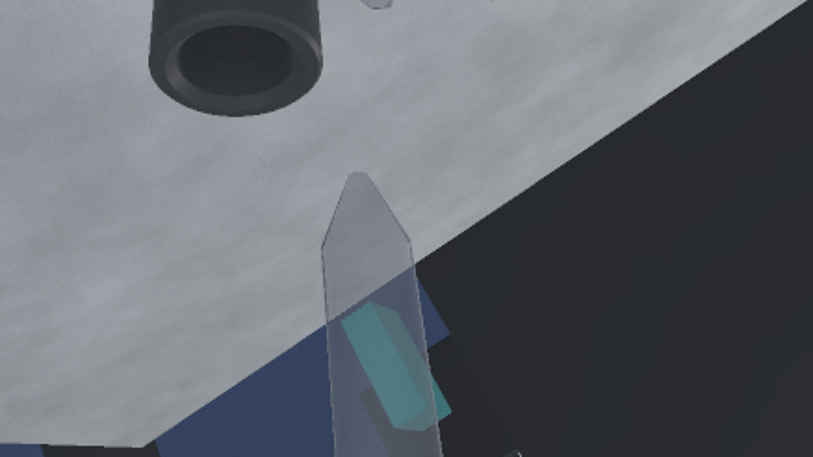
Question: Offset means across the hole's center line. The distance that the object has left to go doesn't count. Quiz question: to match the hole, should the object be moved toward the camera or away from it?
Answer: Toward it
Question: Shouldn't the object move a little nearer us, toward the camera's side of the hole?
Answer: Yes
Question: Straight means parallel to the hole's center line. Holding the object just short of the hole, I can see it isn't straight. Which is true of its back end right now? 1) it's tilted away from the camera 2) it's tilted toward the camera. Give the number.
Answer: 2
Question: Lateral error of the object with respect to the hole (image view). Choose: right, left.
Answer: Right
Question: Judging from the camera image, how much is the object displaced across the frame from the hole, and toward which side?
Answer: 11 mm toward the right
